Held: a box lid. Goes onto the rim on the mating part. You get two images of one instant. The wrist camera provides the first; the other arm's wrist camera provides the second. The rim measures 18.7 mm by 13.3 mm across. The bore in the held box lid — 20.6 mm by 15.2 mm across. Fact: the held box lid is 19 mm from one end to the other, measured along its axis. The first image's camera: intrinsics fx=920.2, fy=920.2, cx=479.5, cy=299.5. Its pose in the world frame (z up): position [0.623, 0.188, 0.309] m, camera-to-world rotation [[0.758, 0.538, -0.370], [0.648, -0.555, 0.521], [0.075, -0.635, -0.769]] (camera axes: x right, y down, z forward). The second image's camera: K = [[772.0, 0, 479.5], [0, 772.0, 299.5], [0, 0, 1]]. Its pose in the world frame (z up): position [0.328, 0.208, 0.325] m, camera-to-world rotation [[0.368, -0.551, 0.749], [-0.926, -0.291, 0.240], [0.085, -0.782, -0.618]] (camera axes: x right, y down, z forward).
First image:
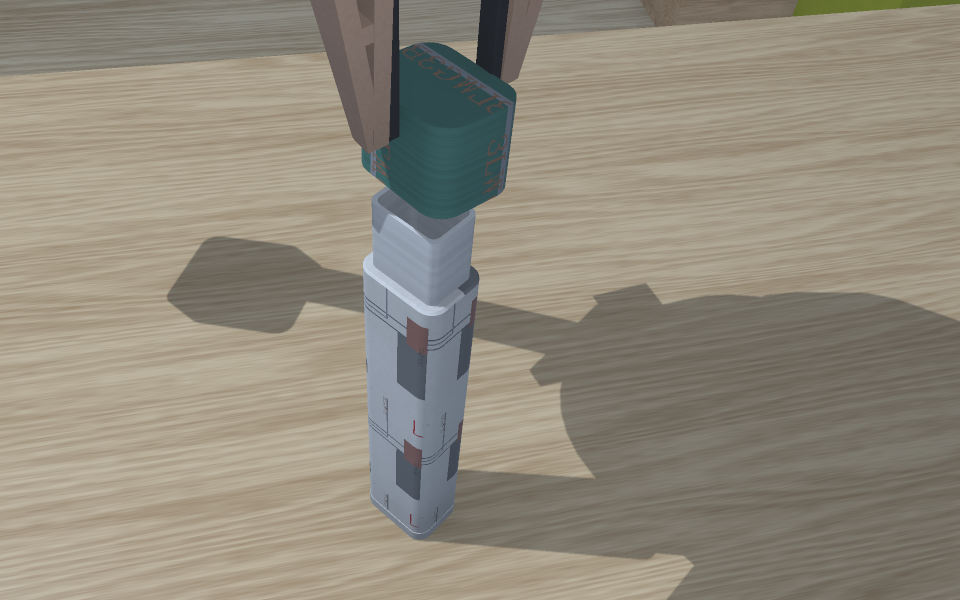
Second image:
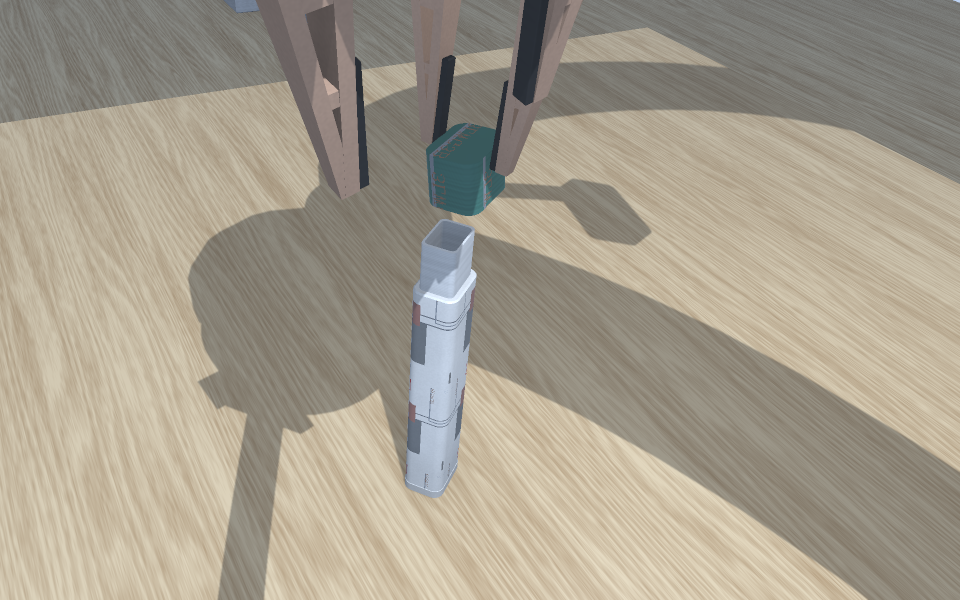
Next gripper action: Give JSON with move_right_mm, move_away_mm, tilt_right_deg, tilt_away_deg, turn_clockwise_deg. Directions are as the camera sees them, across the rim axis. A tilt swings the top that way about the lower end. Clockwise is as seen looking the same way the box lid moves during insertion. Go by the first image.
{"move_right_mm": -1.6, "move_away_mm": 6.3, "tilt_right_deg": -1, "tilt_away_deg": -6, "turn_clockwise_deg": -7}

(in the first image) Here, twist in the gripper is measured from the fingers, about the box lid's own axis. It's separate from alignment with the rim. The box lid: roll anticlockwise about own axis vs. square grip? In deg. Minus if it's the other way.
+3

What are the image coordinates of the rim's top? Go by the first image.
[423, 206]

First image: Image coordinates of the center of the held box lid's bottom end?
[433, 173]

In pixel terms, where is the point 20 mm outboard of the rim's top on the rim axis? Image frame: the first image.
[426, 129]

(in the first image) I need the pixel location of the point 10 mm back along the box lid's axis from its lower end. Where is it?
[435, 127]

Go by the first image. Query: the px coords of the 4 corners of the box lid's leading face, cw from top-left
[350, 159], [429, 125], [516, 187], [437, 227]

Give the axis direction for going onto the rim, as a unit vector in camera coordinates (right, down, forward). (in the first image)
[-0.07, 0.63, 0.77]

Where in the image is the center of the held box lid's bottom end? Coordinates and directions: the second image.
[467, 194]

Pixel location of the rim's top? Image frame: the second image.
[448, 235]

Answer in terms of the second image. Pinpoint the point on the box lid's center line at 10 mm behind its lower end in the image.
[466, 167]

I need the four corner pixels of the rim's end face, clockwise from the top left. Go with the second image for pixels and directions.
[442, 217], [476, 227], [455, 254], [419, 243]

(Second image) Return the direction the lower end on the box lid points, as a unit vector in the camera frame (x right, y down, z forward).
[0.02, 0.77, 0.64]

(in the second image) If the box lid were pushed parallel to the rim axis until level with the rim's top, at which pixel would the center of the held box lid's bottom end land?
[464, 231]

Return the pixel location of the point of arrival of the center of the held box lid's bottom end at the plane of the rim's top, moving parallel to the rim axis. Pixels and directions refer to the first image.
[430, 228]

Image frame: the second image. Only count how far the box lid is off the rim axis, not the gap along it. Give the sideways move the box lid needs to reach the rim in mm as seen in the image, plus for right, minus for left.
-5.4 mm

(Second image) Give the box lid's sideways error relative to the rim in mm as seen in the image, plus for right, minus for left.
+5.4 mm

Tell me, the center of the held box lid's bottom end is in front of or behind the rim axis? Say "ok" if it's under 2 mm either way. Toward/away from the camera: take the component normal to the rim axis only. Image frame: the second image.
behind

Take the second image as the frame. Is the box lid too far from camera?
Yes
